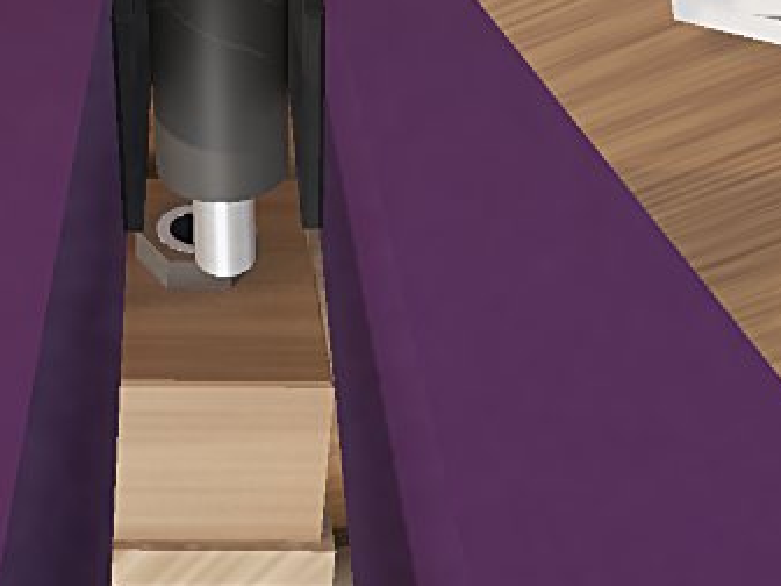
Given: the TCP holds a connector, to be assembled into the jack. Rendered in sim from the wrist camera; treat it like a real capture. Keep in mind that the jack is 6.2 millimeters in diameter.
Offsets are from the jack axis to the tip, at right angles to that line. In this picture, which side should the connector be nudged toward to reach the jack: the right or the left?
It should be nudged toward the left.
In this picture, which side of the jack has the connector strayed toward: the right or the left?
It has strayed toward the right.
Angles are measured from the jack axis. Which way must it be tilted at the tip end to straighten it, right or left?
left
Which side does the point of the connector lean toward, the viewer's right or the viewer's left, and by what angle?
The viewer's right, 3°
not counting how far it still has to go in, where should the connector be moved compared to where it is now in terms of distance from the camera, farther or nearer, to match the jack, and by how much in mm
farther, 21.0 mm
